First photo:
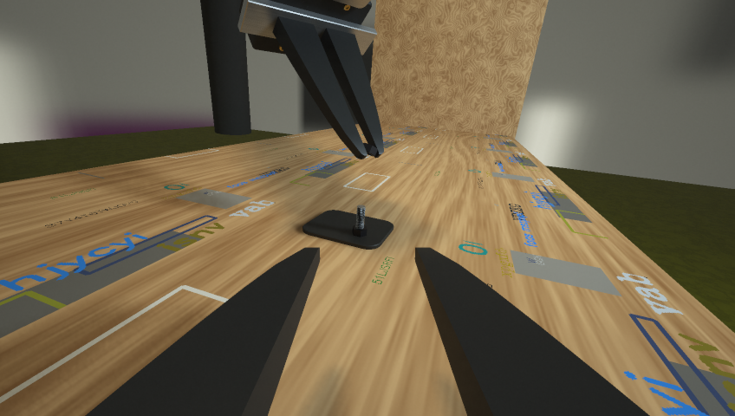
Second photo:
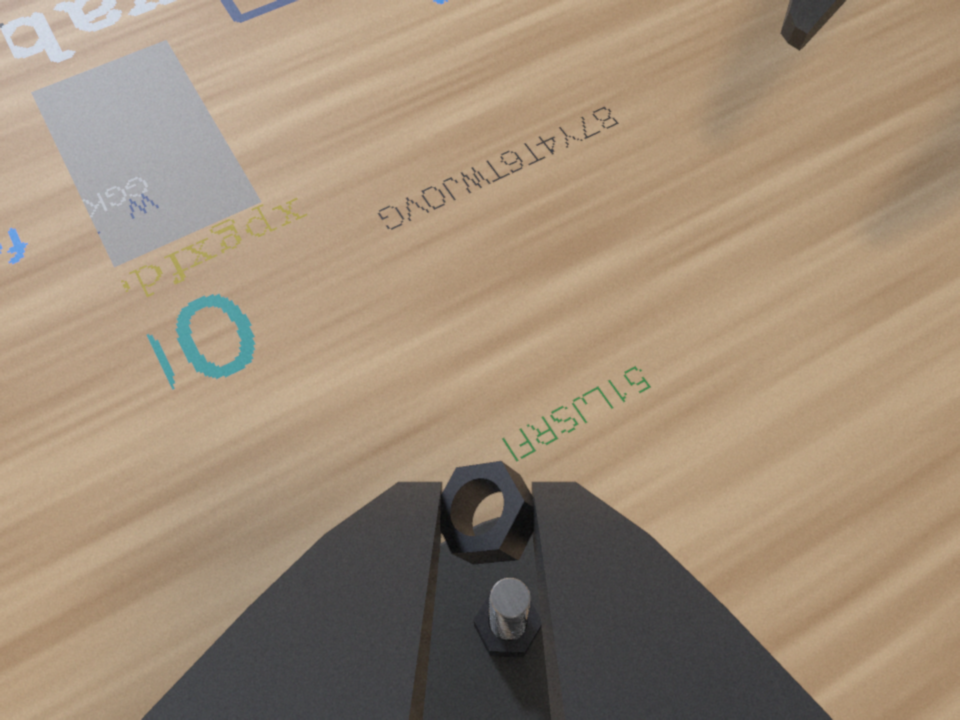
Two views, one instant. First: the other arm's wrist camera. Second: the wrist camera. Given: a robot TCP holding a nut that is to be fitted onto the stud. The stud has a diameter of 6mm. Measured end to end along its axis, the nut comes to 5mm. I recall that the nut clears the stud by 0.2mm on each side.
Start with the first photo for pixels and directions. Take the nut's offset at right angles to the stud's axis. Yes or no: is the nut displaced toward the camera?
No
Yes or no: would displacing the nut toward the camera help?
Yes
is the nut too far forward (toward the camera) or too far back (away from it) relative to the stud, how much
too far back, 1.5 mm
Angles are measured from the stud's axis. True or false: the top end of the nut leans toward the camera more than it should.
False
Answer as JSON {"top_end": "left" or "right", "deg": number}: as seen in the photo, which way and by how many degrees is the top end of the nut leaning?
{"top_end": "right", "deg": 20.2}
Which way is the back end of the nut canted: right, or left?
It's canted right.
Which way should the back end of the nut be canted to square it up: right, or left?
It should be canted left.
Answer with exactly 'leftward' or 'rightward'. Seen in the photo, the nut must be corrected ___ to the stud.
leftward
